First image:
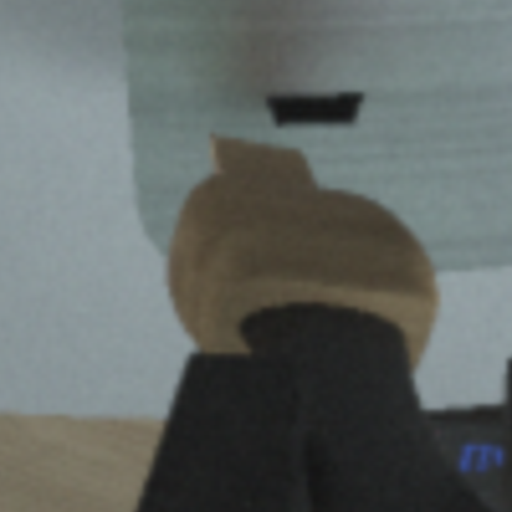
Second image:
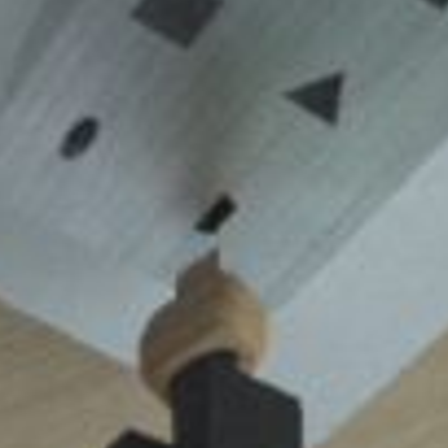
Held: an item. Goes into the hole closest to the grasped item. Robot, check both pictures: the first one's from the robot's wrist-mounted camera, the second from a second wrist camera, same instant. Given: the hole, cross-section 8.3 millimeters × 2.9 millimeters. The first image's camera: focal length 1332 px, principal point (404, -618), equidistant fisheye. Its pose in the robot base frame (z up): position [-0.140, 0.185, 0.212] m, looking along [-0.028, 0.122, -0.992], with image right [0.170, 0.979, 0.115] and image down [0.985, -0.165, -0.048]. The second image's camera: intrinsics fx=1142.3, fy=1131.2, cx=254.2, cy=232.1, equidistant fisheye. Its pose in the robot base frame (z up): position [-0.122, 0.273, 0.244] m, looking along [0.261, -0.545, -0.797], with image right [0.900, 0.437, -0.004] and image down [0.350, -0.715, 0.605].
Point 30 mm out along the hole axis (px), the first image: (340, 312)
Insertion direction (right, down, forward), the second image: [0.00, -0.60, 0.80]
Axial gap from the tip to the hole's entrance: 5.0 mm
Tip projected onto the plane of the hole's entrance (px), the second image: (204, 244)
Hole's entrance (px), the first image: (314, 110)
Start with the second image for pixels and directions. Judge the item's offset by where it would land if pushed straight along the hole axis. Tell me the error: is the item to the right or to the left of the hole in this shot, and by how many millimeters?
To the left, 1.6 millimeters
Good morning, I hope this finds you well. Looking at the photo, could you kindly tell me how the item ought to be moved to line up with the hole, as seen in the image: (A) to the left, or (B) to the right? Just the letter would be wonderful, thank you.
B
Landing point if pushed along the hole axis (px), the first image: (251, 126)
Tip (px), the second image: (203, 264)
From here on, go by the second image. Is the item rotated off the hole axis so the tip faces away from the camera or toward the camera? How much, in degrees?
Away, 9 degrees
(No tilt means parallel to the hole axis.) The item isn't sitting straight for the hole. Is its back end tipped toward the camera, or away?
Toward
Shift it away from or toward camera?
Toward
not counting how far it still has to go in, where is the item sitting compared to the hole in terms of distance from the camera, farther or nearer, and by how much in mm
farther, 5.5 mm
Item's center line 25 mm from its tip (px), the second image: (202, 359)
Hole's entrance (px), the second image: (216, 216)
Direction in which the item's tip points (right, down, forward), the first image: [-0.26, 0.11, 0.96]
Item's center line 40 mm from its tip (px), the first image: (368, 439)
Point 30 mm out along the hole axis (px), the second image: (209, 353)
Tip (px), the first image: (251, 154)
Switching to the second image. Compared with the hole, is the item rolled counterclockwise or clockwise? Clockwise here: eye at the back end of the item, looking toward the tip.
Clockwise
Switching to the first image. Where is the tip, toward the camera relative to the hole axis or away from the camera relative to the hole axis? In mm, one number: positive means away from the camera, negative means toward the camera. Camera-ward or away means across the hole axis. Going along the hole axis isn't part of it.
1.4
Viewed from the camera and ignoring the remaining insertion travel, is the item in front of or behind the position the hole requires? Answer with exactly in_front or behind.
behind
